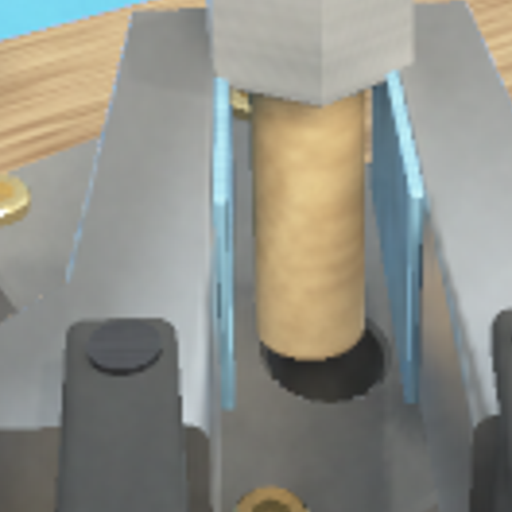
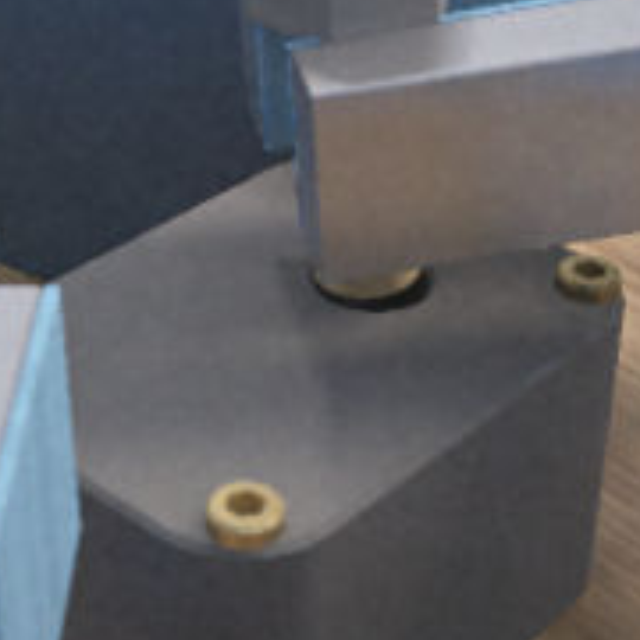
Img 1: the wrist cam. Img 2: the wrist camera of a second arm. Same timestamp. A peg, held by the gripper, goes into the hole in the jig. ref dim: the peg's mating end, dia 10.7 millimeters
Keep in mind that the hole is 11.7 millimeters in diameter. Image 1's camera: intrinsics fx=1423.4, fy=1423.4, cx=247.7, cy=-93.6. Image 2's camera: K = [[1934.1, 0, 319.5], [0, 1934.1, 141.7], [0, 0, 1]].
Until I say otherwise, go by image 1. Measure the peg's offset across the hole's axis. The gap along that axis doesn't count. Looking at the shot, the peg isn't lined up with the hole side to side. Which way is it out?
Left

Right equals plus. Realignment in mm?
1.8 mm

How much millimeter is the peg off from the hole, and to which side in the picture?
1.8 mm to the left

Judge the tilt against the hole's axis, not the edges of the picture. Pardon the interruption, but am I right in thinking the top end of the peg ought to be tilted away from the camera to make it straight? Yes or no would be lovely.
No

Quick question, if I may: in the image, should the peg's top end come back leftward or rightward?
It should come back 4° rightward.

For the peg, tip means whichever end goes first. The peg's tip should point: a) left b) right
a

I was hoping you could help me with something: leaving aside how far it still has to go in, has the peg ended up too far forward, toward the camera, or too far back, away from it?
back

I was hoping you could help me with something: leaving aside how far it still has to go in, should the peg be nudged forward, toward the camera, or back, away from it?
forward

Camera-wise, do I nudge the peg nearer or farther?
nearer
